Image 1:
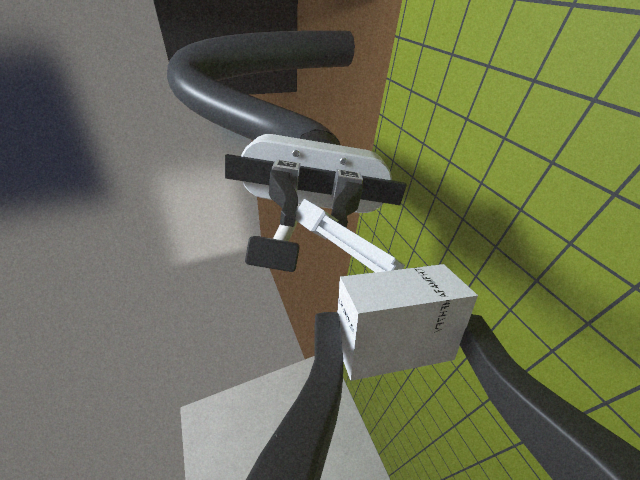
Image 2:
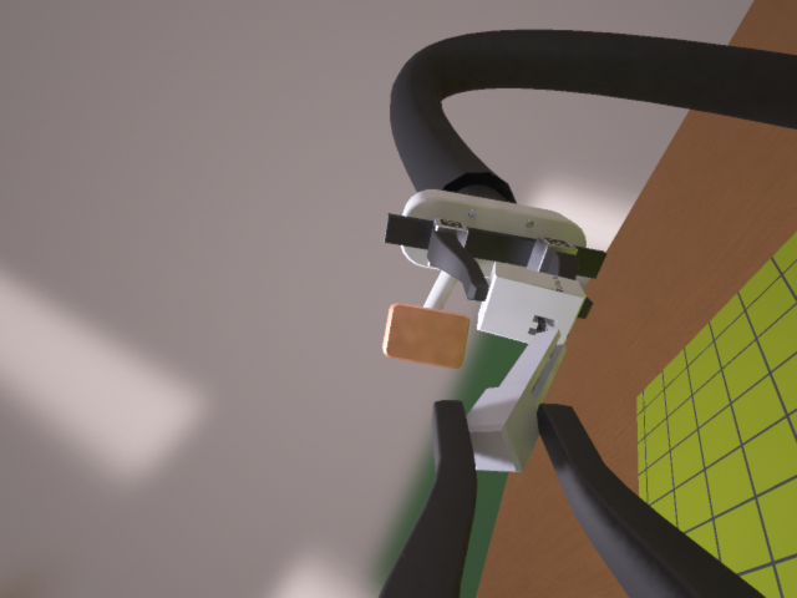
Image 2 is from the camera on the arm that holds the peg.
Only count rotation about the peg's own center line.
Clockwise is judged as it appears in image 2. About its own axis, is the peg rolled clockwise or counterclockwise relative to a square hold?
counterclockwise
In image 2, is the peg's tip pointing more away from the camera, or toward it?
away
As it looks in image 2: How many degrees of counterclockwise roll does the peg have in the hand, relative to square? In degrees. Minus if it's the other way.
29
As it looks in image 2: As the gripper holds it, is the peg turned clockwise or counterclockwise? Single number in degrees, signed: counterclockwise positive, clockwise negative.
29
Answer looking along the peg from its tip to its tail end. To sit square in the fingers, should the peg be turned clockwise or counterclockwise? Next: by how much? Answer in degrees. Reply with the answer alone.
counterclockwise, 29°
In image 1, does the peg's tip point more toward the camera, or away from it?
toward
